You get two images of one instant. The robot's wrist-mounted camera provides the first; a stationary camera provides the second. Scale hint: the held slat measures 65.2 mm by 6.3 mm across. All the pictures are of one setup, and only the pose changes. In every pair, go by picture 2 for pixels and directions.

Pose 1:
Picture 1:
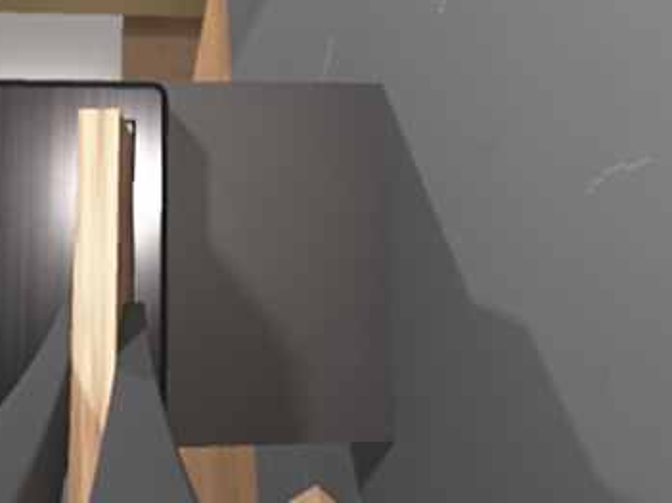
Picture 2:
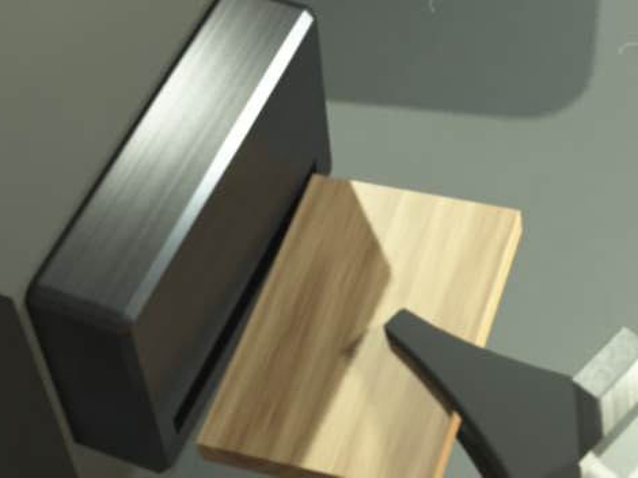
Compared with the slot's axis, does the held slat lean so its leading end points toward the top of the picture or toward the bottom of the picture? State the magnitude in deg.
down, 6°

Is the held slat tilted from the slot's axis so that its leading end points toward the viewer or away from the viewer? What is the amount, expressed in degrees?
away, 2°

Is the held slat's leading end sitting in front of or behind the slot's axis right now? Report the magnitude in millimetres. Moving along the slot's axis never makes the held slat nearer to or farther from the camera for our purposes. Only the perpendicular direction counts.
in front, 1.7 mm

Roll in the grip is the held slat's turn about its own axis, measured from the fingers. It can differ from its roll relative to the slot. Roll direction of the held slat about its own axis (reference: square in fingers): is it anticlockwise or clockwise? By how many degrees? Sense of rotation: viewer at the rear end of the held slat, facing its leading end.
0°

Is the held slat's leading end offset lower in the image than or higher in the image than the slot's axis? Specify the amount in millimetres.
lower, 2.9 mm

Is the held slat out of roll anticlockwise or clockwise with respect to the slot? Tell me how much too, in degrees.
0°

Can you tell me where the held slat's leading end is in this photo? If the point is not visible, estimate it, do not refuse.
x=260, y=308

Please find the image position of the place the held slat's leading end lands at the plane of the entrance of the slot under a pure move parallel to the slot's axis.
x=243, y=303

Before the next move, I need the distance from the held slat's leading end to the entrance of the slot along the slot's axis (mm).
3.7 mm

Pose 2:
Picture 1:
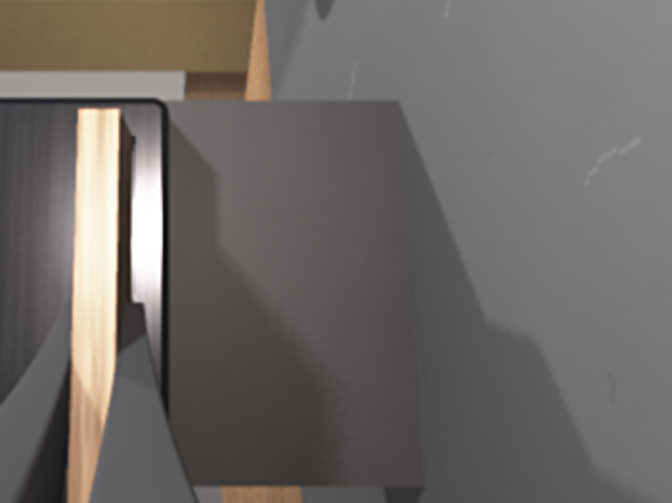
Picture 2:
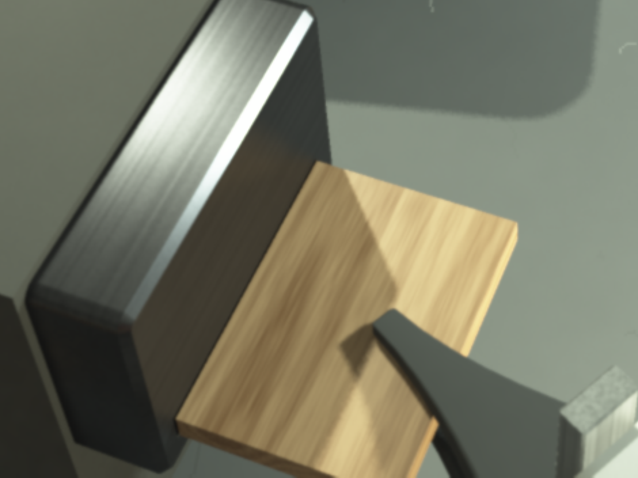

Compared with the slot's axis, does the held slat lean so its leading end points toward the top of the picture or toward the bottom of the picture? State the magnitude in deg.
0°

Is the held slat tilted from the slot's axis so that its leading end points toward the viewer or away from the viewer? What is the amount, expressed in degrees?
0°

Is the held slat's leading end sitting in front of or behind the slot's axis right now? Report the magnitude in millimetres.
0.0 mm

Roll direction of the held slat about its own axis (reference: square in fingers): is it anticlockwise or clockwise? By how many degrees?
0°

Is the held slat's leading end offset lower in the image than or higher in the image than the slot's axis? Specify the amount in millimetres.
0.0 mm

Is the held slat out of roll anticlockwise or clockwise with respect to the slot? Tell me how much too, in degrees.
0°

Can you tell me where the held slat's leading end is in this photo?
x=251, y=290

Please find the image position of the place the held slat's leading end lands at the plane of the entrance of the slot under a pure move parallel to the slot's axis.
x=250, y=290

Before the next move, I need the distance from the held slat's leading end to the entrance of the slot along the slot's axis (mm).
0.2 mm

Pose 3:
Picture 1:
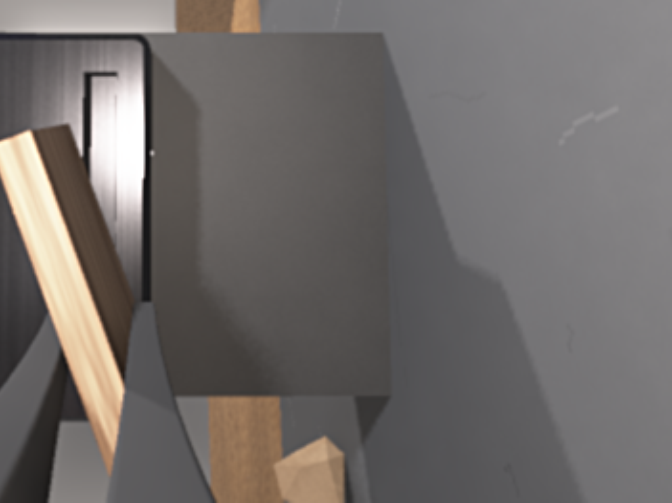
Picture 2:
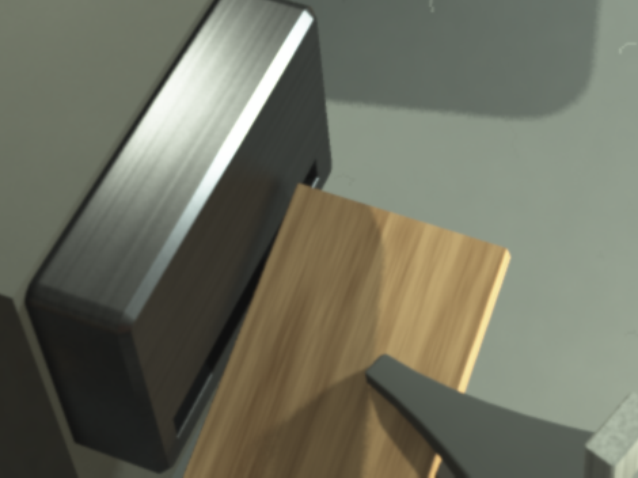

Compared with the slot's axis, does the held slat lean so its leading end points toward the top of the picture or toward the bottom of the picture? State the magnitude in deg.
0°

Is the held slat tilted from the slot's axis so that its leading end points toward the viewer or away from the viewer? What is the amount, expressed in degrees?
0°

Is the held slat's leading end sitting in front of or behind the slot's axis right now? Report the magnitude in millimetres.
in front, 2.1 mm

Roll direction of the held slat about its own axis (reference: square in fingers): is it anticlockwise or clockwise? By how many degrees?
anticlockwise, 21°

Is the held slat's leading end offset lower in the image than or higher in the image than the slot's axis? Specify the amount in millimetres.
lower, 9.4 mm

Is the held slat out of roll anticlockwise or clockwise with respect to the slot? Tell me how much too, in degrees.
anticlockwise, 21°

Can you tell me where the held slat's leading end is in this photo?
x=242, y=337

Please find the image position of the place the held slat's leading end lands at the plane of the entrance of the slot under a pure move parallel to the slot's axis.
x=232, y=334

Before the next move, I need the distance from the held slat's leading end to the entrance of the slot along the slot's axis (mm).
2.2 mm

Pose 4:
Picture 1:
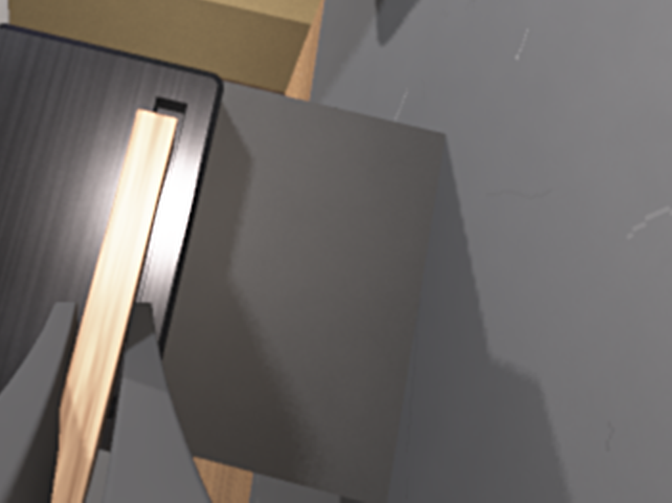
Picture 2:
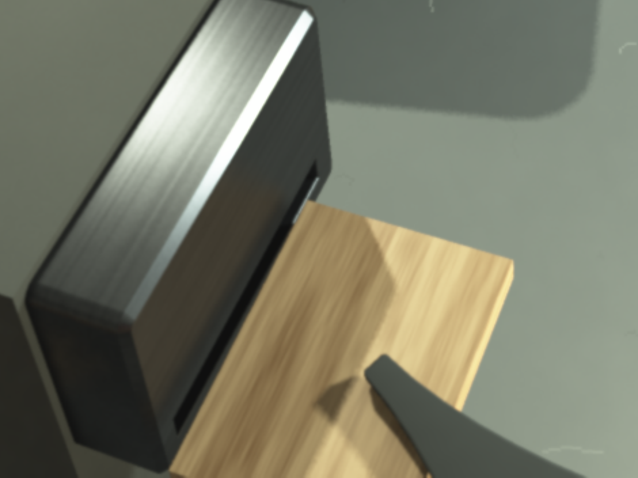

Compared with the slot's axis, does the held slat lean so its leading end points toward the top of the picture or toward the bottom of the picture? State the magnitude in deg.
down, 1°

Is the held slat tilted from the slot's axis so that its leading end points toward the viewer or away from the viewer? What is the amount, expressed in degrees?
toward, 1°

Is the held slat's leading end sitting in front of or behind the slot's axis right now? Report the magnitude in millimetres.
in front, 5.2 mm

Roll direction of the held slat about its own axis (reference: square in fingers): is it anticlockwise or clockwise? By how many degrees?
clockwise, 14°

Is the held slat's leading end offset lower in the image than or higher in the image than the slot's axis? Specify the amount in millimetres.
lower, 8.8 mm

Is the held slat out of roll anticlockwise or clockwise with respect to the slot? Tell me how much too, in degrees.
0°

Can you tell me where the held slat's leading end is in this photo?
x=243, y=335

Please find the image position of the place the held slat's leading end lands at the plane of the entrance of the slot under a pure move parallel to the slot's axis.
x=228, y=329

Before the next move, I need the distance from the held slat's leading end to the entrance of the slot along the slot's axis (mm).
3.3 mm

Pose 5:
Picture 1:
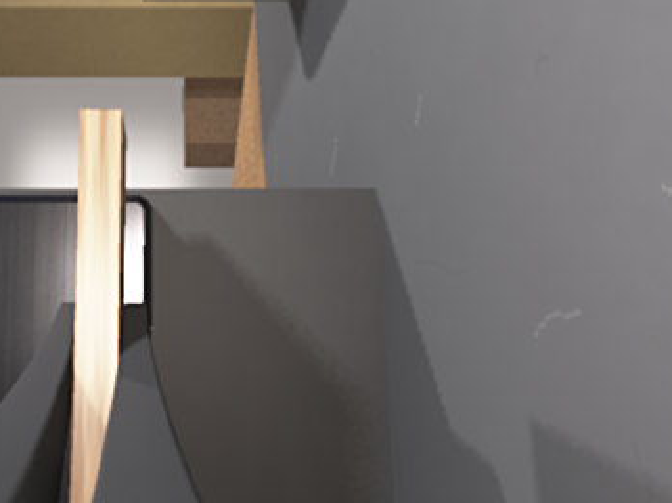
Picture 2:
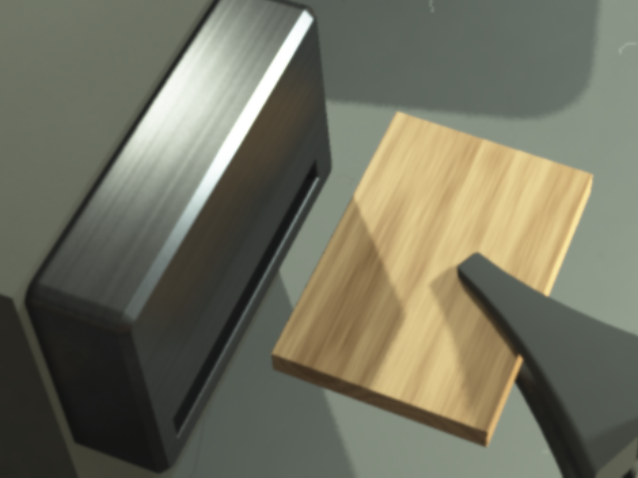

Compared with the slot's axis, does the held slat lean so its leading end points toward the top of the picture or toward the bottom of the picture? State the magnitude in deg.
up, 1°

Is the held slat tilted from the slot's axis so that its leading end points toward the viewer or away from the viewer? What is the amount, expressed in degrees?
toward, 2°

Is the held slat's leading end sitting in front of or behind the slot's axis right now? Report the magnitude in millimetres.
behind, 12.9 mm

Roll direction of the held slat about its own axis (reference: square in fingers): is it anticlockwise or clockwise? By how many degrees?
0°

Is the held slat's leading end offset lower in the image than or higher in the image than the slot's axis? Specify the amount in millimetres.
higher, 16.4 mm

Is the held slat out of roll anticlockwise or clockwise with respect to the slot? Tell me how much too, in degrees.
0°

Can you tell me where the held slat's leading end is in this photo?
x=337, y=233

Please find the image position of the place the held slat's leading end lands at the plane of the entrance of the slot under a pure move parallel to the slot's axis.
x=294, y=219

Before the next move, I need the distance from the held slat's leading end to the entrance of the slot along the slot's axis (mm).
10.0 mm
